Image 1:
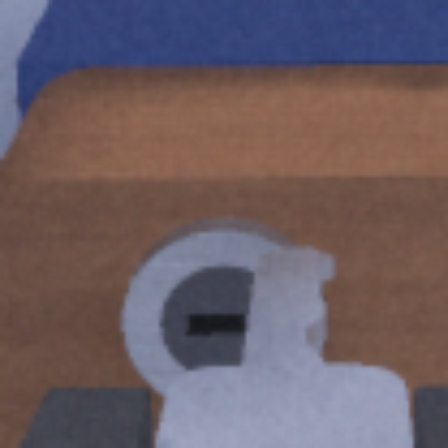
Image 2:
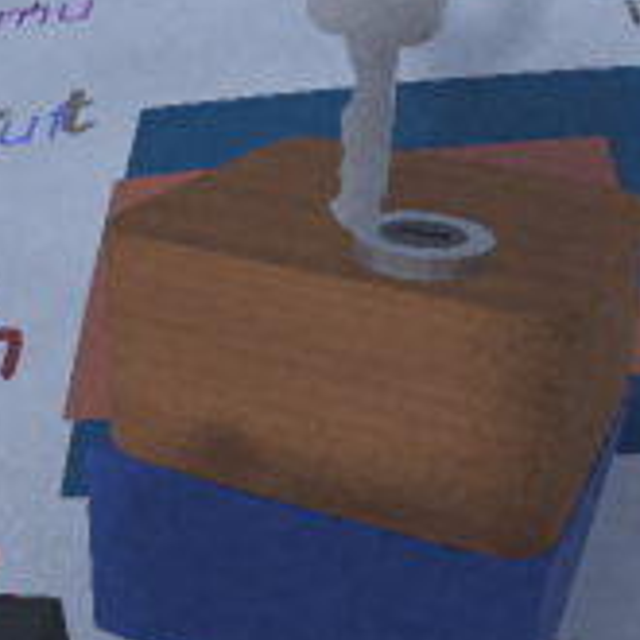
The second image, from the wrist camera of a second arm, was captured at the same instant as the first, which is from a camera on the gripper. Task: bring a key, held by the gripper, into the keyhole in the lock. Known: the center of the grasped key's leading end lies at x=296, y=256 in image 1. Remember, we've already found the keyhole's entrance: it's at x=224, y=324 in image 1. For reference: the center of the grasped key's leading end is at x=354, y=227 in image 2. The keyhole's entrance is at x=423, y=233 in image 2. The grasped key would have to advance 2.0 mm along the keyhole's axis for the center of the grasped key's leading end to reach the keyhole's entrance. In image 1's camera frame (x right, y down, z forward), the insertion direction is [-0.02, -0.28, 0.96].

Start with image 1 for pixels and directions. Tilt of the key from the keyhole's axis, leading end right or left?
Right
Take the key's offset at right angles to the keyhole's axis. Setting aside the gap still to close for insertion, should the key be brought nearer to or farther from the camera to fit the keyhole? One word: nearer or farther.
farther
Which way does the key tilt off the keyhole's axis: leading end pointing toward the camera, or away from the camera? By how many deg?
3.1° away
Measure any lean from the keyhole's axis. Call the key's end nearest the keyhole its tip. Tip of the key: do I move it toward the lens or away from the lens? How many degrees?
Toward the lens, 3.1°
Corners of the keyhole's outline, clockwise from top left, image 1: x=185, y=314, x=263, y=313, x=263, y=334, x=185, y=334
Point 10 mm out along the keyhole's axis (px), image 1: x=221, y=369
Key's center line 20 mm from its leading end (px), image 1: x=291, y=335
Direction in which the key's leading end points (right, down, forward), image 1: [0.02, -0.22, 0.97]
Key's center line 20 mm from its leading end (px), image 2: x=365, y=100
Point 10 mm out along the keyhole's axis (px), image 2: x=428, y=172
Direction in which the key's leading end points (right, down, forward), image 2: [-0.12, 0.89, 0.44]
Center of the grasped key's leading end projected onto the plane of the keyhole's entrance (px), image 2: x=353, y=240
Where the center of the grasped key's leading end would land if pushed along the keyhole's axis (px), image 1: x=296, y=248
